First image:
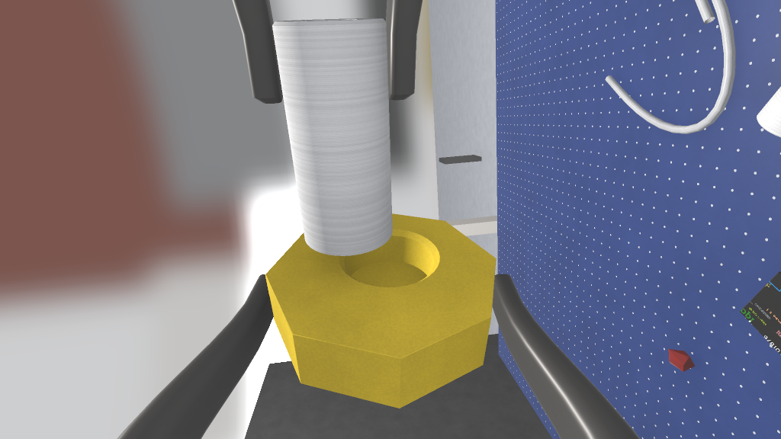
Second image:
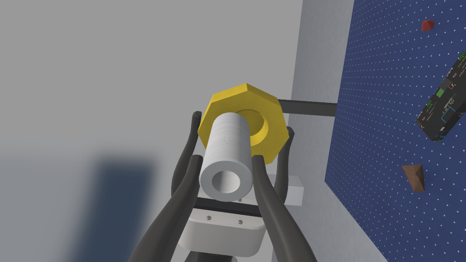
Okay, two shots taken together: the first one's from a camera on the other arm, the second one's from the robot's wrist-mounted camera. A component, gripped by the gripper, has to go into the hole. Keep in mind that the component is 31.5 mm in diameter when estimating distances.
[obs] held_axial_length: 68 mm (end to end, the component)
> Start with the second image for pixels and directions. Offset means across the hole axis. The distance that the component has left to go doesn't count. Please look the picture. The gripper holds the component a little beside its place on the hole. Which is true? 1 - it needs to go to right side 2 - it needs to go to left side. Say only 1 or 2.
1

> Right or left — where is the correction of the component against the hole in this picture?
Right

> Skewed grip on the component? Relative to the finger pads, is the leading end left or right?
Right

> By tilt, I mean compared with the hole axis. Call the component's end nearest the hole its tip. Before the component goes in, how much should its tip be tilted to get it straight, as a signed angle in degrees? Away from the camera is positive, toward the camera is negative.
-2°

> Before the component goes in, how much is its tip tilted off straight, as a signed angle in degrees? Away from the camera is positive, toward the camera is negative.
+2°

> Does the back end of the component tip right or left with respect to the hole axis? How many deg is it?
Left, 1 deg

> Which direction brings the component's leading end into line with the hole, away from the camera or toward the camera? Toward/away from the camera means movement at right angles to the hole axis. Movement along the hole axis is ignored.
Away

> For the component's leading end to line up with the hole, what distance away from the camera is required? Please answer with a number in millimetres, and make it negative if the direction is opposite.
4.3
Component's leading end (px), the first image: (348, 231)
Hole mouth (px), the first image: (389, 254)
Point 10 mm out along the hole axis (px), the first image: (389, 231)
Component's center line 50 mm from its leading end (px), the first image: (336, 87)
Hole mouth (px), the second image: (247, 128)
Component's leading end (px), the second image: (230, 129)
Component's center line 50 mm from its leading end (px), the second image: (227, 164)
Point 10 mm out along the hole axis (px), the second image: (247, 134)
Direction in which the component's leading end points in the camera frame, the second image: [0.02, -0.45, 0.89]
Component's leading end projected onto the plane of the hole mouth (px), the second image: (230, 124)
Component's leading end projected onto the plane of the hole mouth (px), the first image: (350, 252)

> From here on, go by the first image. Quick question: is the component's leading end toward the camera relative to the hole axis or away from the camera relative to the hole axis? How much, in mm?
Away, 2.2 mm

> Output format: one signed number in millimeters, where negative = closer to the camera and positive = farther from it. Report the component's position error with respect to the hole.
2.2

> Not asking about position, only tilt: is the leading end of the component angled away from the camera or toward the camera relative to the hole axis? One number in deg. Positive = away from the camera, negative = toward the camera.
-2
